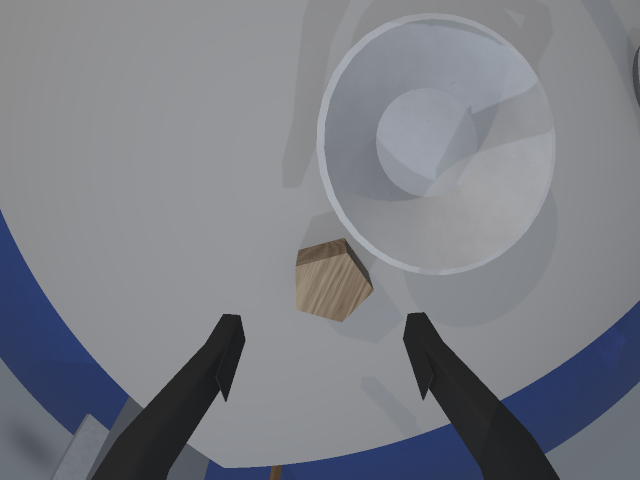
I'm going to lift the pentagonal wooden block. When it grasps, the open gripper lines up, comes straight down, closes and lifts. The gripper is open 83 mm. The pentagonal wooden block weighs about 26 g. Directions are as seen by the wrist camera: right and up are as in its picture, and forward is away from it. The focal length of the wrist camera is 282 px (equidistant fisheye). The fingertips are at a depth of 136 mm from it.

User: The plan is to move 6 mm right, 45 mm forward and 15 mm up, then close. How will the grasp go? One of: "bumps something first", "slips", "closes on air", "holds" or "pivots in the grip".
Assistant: holds
